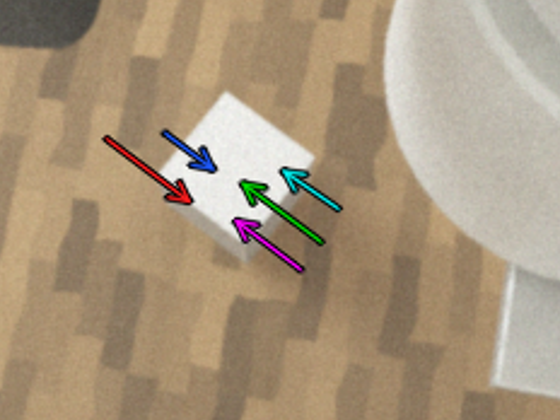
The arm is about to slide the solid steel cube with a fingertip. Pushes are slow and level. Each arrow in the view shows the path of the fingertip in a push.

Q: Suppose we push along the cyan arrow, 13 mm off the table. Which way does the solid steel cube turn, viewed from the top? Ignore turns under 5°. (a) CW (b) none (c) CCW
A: c
